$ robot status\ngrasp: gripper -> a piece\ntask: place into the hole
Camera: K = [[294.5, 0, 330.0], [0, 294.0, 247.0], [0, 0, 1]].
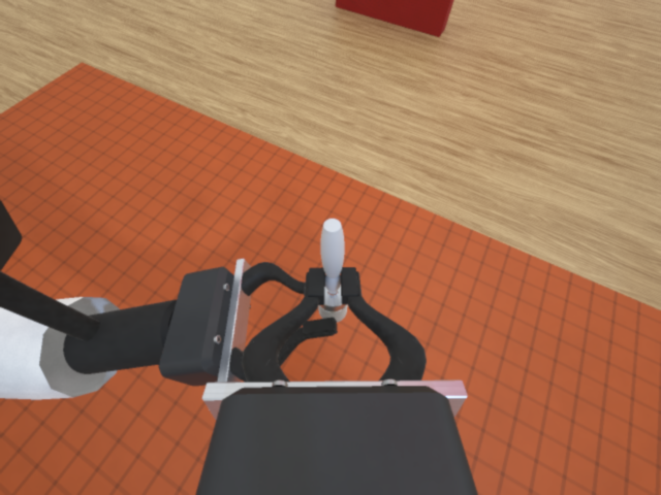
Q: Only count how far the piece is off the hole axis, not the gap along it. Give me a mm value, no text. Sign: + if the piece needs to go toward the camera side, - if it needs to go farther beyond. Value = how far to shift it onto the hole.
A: -1.2
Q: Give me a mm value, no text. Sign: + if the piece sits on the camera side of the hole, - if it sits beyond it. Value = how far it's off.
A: 1.2
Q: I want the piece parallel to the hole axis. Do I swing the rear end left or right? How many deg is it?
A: 0 deg
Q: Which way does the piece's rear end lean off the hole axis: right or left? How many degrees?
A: 0 deg
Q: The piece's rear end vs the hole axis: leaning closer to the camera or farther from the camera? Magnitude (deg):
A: farther, 1 deg
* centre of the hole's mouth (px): (332, 292)
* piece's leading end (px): (332, 294)
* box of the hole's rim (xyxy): [327, 287, 338, 297]
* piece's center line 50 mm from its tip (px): (332, 238)
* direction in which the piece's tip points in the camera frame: [0.01, 0.61, 0.79]
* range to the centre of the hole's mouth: 17.0 cm
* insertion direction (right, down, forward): [0.01, 0.60, 0.80]
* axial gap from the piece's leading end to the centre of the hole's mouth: 0.2 mm
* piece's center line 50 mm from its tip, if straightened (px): (332, 240)
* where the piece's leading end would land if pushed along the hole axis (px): (332, 294)
